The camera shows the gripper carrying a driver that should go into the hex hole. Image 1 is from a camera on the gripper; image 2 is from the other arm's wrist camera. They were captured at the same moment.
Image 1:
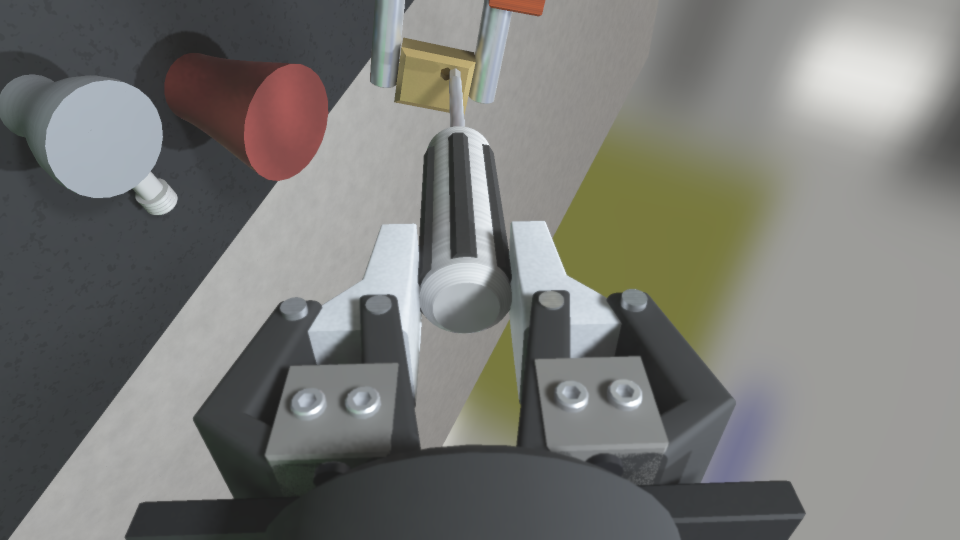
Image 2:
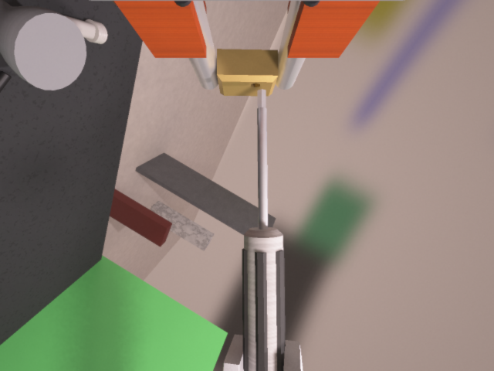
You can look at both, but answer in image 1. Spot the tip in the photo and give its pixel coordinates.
(454, 73)
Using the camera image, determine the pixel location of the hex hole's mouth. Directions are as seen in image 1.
(446, 74)
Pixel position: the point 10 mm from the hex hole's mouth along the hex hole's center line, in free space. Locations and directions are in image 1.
(446, 82)
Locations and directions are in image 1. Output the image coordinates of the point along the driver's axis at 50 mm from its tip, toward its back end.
(457, 122)
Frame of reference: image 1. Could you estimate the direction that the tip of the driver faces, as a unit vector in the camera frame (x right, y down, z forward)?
[-0.05, -0.61, 0.79]
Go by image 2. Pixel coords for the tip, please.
(261, 90)
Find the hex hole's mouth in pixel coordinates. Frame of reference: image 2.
(255, 85)
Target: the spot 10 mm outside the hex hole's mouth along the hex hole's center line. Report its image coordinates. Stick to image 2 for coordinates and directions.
(255, 103)
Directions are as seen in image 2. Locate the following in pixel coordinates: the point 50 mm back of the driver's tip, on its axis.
(262, 183)
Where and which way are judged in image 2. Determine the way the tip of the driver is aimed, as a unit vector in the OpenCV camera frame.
[-0.01, -1.00, 0.03]
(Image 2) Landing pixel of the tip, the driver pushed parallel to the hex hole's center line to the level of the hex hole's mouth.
(261, 83)
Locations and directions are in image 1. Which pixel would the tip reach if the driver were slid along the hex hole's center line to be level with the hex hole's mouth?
(454, 70)
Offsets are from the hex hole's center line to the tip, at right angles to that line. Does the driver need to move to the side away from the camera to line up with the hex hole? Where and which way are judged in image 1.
Yes
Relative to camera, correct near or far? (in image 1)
Far
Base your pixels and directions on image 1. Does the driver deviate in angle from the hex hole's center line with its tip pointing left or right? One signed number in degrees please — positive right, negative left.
-0.5
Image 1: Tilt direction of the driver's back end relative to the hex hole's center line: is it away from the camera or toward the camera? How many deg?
0.0°
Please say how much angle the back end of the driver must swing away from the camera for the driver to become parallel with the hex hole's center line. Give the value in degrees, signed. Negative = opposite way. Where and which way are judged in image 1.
0.0
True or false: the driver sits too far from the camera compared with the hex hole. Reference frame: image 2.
False
